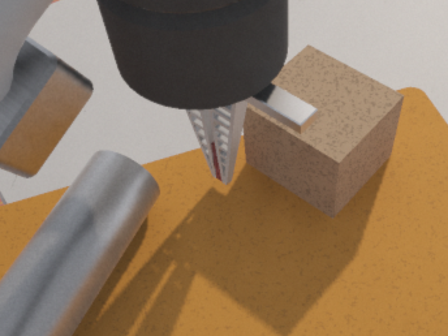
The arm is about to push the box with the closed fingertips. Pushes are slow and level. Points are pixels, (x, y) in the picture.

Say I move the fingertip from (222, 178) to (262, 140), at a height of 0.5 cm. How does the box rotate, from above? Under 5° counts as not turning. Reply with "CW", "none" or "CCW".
CW
